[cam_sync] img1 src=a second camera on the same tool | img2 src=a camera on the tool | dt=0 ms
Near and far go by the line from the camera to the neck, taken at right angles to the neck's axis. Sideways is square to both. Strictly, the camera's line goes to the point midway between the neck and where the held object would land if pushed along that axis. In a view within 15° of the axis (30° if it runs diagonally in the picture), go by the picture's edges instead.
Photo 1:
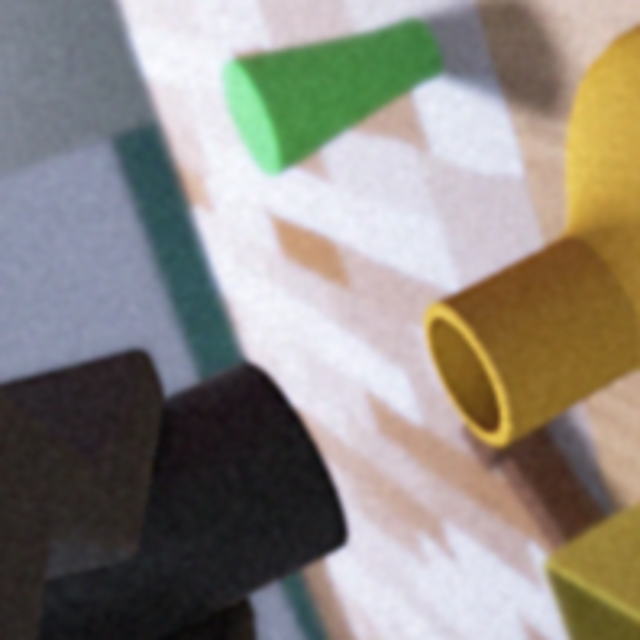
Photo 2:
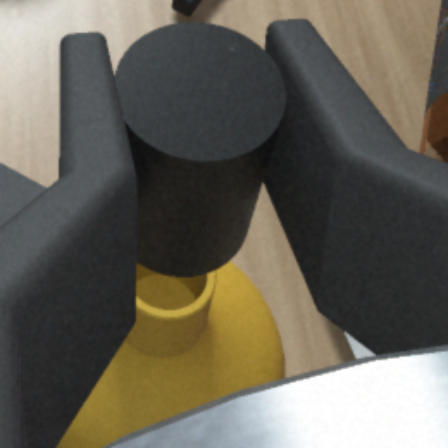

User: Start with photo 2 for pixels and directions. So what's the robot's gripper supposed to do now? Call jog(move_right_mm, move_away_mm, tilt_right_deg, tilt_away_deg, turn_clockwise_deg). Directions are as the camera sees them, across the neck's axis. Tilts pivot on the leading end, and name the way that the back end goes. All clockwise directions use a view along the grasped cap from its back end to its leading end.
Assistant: jog(-0.2, -0.4, 0, 2, 0)
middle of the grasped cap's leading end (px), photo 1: (295, 454)
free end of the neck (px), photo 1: (464, 376)
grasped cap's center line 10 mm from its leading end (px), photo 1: (198, 499)
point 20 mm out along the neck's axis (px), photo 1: (279, 466)
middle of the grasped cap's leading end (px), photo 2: (178, 212)
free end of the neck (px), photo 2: (166, 271)
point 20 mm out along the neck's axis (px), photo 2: (177, 207)
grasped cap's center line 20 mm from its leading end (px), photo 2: (190, 136)
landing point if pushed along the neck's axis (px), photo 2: (168, 269)
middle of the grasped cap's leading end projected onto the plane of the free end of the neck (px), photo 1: (461, 372)
